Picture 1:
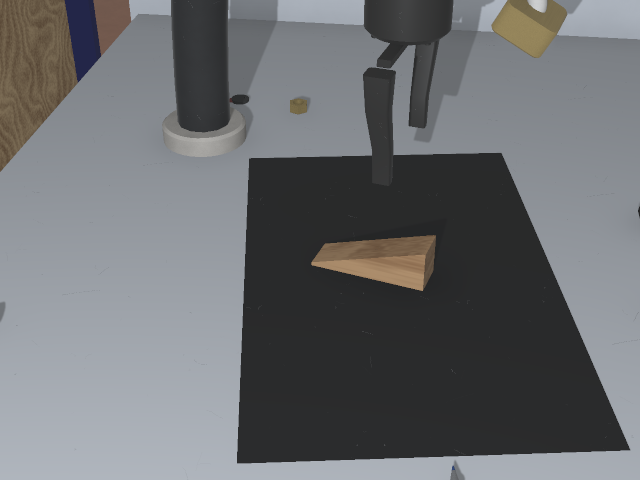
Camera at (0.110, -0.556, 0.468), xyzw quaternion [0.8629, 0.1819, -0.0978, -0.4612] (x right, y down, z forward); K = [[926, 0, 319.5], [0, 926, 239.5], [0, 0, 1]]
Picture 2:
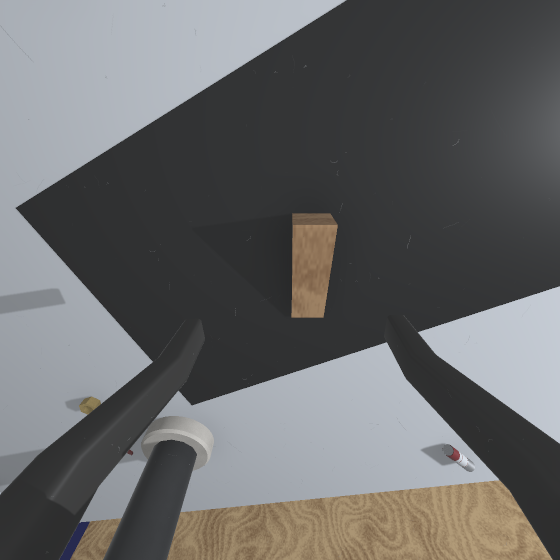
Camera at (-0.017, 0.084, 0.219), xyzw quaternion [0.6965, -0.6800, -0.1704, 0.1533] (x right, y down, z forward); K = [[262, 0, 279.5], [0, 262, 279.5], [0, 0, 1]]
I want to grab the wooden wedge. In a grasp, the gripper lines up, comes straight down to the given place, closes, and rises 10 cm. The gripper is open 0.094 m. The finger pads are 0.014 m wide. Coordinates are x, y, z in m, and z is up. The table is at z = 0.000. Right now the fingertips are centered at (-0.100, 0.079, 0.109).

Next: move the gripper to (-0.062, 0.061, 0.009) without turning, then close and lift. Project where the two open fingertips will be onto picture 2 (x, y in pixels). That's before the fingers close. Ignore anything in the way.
(256, 215) and (375, 211)

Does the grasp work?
Yes.
